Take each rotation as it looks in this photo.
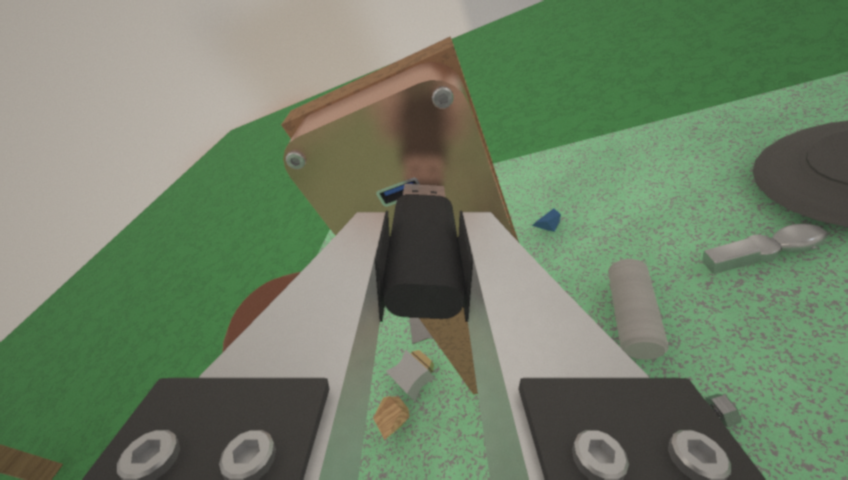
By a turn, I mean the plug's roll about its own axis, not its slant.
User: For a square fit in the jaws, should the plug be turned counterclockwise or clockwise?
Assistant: Counterclockwise
